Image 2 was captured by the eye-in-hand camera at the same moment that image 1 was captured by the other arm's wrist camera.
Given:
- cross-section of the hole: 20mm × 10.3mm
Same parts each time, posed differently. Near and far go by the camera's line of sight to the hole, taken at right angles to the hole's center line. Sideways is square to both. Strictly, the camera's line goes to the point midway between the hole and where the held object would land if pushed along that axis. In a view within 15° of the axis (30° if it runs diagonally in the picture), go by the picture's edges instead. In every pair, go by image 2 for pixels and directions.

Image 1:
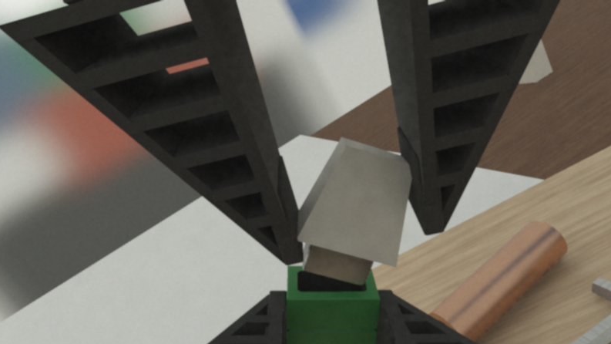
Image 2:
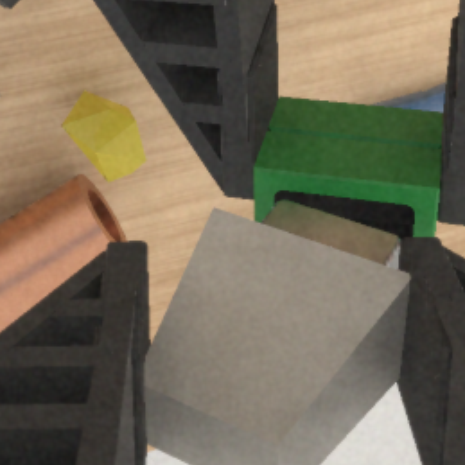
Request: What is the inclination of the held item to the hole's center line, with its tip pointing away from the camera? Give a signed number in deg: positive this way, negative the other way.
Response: -9
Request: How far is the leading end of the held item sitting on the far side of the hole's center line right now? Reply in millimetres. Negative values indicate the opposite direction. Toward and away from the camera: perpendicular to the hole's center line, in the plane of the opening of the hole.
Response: -1
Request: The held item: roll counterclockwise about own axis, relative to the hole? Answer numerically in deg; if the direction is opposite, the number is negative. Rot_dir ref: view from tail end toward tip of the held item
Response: 0
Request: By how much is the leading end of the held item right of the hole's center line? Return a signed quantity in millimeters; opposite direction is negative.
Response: 0
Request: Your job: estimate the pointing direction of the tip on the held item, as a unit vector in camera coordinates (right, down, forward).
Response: [0.51, -0.45, 0.73]
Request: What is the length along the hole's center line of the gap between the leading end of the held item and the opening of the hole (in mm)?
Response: 4 mm

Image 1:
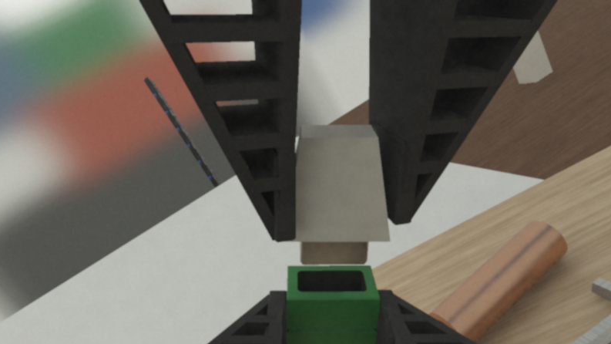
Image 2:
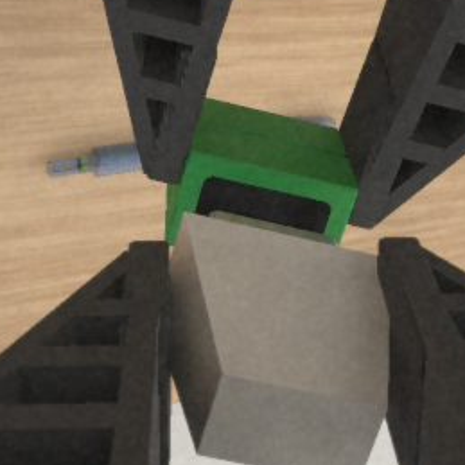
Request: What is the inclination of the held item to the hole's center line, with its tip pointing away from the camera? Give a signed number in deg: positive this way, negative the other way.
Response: 0
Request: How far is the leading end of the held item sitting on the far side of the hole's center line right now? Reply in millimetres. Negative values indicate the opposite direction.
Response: 0
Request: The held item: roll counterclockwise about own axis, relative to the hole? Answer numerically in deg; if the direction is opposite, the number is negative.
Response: 0
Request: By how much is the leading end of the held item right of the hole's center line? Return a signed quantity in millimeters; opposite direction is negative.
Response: 0
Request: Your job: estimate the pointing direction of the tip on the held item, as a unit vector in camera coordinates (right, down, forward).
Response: [-0.02, -0.31, 0.95]
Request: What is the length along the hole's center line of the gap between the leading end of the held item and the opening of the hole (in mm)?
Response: 9 mm

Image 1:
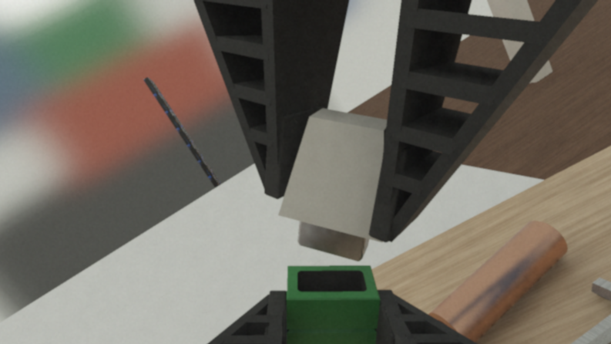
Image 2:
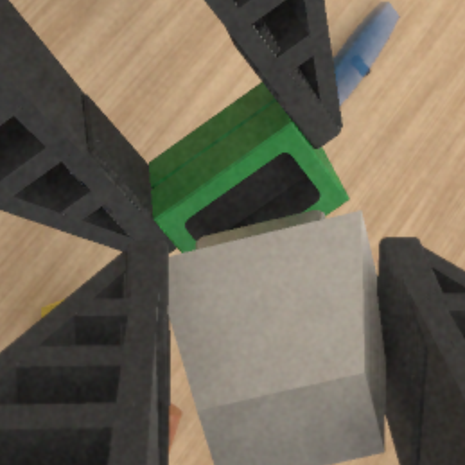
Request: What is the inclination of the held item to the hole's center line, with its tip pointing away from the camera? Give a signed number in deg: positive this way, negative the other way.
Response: -2
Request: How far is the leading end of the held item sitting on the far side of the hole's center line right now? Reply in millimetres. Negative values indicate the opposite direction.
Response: 0
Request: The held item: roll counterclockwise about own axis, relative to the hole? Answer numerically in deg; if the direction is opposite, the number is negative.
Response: -21
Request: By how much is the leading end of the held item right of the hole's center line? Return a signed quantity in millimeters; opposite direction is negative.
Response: 0
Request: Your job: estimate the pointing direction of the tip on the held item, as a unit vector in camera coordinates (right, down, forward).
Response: [-0.02, -0.31, 0.95]
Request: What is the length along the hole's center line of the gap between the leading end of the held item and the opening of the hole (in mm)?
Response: 12 mm

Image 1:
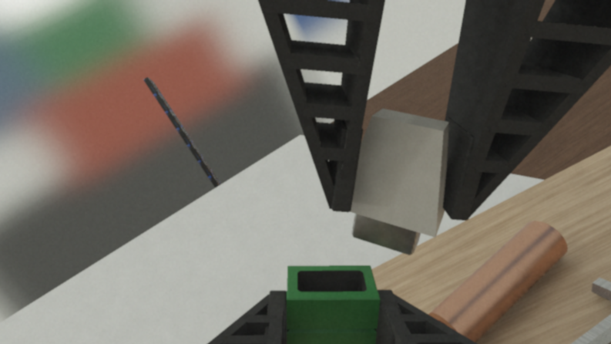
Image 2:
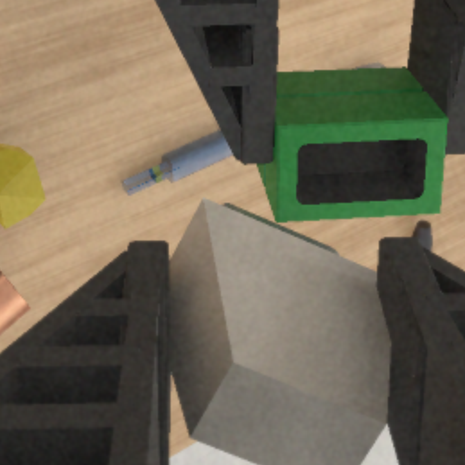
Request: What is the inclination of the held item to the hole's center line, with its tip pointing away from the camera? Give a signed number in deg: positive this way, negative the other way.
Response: 2
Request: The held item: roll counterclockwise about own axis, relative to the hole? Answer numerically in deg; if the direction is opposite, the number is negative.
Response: -26
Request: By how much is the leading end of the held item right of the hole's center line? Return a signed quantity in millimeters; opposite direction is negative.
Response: -17
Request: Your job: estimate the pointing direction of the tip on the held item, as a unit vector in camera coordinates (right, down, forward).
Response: [0.00, -0.31, 0.95]
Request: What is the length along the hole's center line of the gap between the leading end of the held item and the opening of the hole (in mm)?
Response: 10 mm

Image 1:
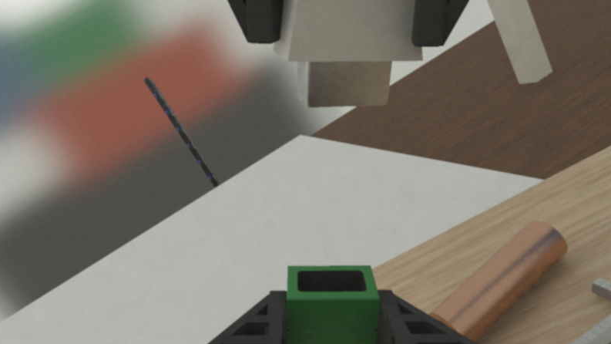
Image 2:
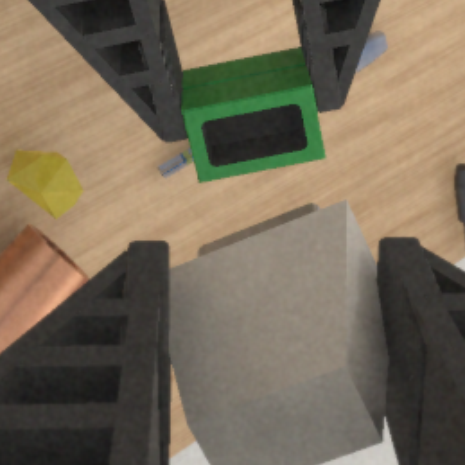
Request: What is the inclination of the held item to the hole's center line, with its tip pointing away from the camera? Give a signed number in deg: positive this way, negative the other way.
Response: 0
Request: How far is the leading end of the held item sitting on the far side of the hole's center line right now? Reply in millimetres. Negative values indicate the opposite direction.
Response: -8
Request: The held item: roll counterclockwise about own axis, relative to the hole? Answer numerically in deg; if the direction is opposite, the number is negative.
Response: 13
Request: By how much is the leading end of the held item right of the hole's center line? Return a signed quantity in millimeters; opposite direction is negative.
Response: 0
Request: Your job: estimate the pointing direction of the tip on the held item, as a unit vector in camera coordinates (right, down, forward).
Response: [0.01, -0.32, 0.95]
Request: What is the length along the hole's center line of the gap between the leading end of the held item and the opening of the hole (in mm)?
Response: 55 mm

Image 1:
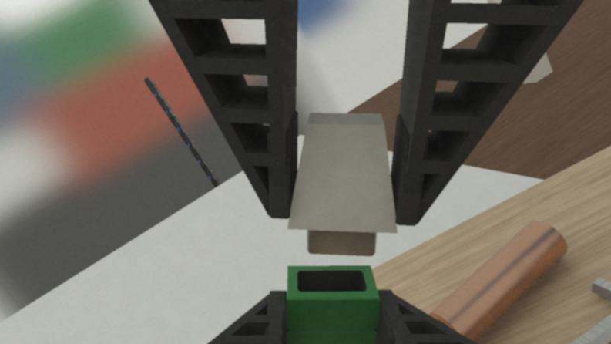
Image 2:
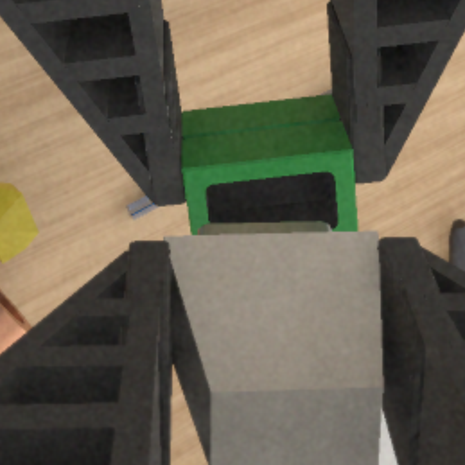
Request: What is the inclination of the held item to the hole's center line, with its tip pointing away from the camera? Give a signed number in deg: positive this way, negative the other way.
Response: 0
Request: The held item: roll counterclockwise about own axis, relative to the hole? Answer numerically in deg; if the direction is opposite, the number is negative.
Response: -6
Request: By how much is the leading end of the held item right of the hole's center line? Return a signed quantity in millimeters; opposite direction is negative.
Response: -2
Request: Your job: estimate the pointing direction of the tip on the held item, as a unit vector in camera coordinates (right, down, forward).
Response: [-0.04, -0.31, 0.95]
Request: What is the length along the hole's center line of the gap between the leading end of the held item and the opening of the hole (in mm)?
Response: 12 mm
